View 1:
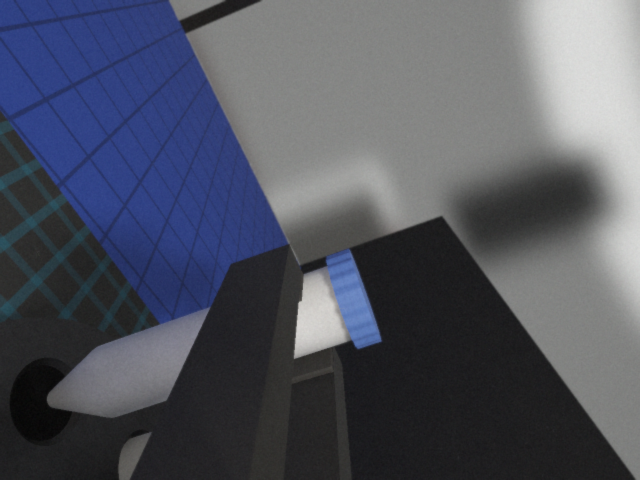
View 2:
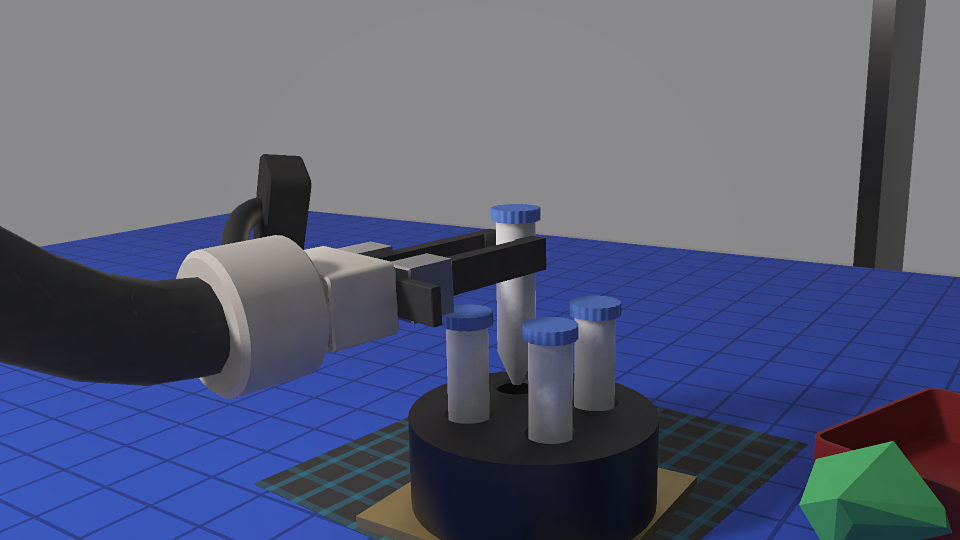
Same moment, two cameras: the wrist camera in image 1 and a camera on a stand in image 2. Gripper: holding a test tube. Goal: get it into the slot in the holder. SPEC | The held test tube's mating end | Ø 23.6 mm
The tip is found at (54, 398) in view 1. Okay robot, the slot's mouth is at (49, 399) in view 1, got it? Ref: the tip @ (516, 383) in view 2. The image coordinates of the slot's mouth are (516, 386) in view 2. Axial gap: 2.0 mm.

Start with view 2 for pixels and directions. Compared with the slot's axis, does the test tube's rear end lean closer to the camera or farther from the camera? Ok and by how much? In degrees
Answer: 0°
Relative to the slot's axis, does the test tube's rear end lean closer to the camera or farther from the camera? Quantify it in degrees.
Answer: 0°
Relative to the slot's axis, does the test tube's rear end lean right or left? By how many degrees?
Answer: 0°
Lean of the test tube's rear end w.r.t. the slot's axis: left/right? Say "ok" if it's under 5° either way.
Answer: ok
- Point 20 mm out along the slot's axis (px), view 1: (101, 382)
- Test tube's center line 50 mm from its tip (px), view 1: (189, 353)
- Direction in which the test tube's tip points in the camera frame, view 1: [-0.94, 0.33, 0.10]
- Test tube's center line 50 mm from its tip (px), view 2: (516, 305)
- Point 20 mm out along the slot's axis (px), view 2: (516, 355)
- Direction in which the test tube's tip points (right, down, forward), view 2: [0.02, 0.98, 0.22]
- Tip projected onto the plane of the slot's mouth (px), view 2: (516, 386)
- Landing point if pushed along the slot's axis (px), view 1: (49, 400)
